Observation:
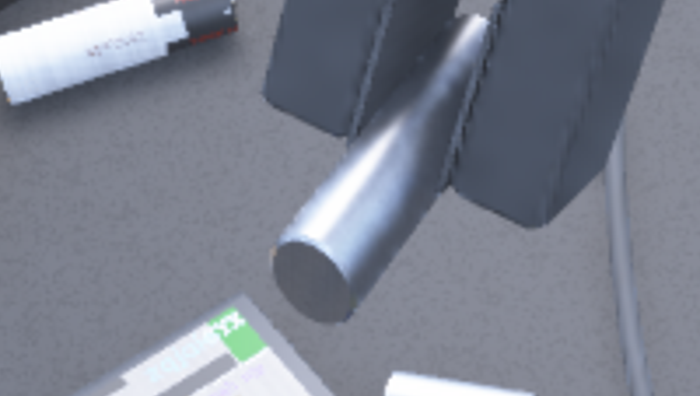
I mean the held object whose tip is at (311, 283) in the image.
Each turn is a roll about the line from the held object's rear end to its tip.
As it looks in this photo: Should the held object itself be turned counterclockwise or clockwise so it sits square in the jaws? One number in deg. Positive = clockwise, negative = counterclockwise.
0
